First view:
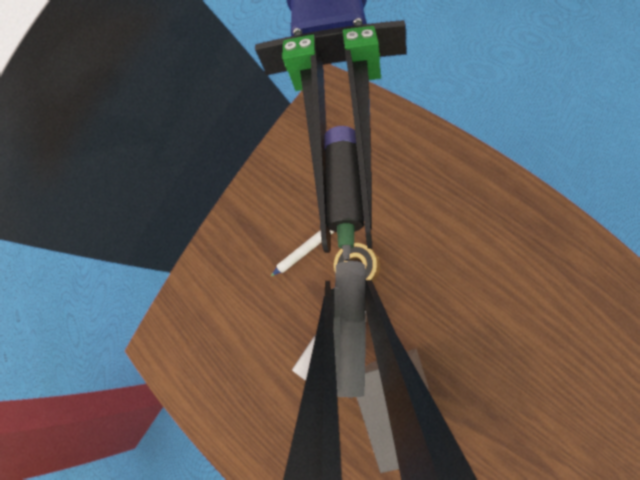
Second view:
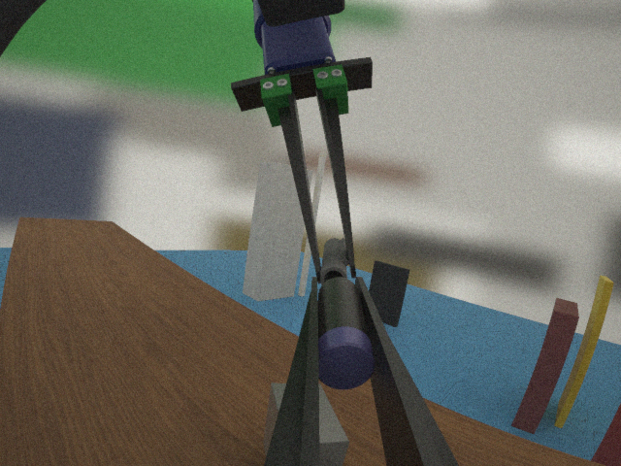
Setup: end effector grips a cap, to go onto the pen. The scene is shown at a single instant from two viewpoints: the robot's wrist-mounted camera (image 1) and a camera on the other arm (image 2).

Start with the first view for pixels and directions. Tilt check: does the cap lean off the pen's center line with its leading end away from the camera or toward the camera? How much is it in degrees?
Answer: 1 degree toward
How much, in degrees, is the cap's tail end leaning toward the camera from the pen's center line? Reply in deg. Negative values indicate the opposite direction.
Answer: -1
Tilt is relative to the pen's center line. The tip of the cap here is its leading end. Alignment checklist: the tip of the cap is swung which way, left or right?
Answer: right
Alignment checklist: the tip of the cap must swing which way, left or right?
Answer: left
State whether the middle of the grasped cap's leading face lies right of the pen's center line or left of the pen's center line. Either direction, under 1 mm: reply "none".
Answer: right
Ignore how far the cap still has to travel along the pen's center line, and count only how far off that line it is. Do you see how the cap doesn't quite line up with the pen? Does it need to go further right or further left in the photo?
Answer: It needs to go further left.
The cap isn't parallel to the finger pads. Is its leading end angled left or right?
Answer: right
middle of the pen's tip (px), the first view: (346, 260)
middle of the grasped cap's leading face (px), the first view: (350, 264)
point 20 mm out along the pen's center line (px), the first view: (348, 311)
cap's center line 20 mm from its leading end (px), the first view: (350, 317)
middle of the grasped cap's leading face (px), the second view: (333, 279)
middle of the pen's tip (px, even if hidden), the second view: (337, 281)
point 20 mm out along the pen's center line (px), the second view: (335, 265)
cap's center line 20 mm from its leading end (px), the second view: (334, 264)
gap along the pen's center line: 2 mm
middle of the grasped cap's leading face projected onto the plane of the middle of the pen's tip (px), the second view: (333, 281)
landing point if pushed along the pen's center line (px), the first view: (350, 259)
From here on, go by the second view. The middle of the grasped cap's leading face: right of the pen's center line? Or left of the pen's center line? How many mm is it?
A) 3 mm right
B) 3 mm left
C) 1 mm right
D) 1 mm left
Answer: D
